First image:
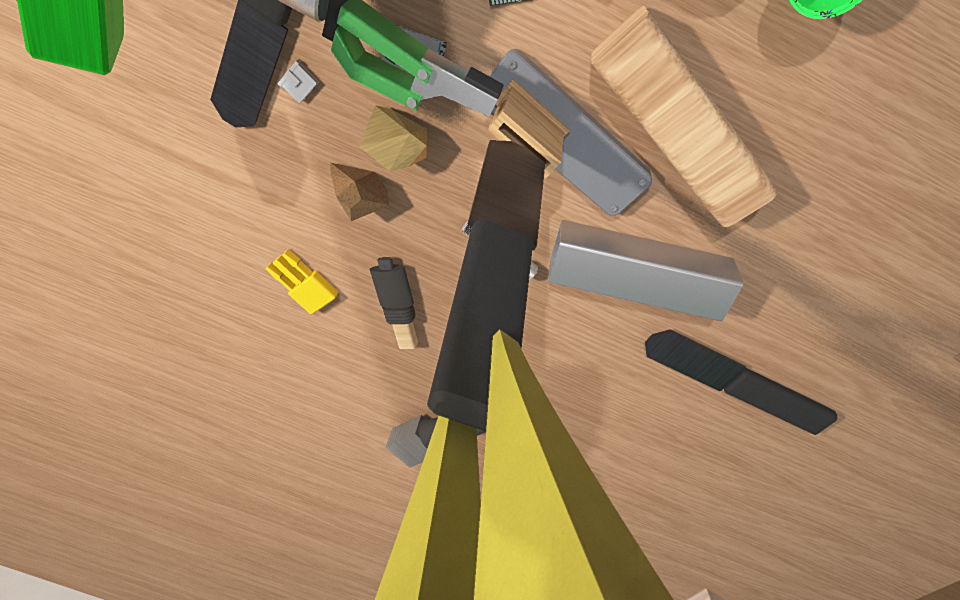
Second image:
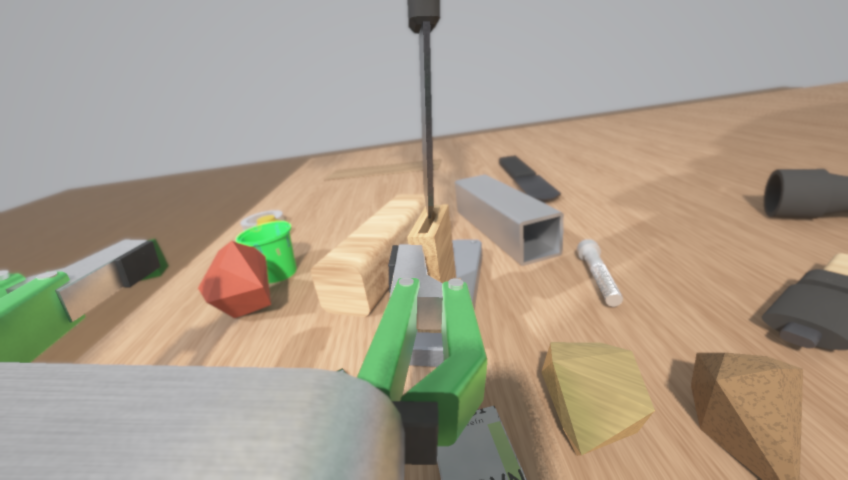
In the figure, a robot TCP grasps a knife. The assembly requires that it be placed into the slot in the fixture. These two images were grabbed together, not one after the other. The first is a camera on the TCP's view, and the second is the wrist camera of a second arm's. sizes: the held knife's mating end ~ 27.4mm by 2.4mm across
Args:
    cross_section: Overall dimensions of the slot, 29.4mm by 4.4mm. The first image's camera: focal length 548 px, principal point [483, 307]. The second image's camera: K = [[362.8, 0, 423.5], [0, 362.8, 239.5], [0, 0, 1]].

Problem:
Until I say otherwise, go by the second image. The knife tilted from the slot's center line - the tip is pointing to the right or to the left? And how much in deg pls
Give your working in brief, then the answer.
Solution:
Tip at [428, 215]
50 mm back along its center line: [425, 90]
If it were straight, that would be at [411, 91]
The difference has a component of 13.8 px to the right
At about 2.65 px/mm, that's 13.8 / 2.65 = 5.2 mm
Its tail end leans asin(5.2 / 50) = 6° that way, so its tip points to the left
So: Left, 6 deg
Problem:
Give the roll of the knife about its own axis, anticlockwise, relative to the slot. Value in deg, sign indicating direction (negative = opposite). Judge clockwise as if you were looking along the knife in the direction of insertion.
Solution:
+17
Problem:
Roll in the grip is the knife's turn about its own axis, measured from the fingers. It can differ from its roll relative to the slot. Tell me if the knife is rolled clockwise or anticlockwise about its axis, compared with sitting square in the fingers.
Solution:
Anticlockwise
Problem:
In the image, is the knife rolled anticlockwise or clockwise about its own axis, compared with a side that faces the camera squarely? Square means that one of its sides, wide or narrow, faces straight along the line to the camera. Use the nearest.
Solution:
Anticlockwise
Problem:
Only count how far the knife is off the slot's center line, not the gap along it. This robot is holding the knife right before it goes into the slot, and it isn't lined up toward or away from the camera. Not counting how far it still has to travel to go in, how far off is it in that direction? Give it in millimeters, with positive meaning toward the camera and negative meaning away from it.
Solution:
+3.1 mm
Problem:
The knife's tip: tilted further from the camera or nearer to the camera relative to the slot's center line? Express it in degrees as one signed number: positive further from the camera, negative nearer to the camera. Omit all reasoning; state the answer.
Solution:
-4
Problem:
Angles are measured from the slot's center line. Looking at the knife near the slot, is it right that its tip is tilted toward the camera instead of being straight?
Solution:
Yes
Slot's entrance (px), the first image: [524, 146]
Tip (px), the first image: [518, 145]
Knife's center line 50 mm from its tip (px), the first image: [507, 204]
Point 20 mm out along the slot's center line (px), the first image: [520, 162]
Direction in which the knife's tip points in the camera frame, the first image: [0.13, -0.69, 0.72]
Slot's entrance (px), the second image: [429, 219]
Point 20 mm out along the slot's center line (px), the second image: [423, 175]
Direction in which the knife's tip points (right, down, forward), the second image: [0.03, 0.93, 0.36]
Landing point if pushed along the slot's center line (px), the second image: [429, 222]
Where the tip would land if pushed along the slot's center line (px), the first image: [518, 143]
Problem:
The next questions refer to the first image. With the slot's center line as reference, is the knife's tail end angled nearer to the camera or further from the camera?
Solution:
Further
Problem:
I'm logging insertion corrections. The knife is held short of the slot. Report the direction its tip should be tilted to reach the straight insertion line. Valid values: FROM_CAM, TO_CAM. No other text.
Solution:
FROM_CAM
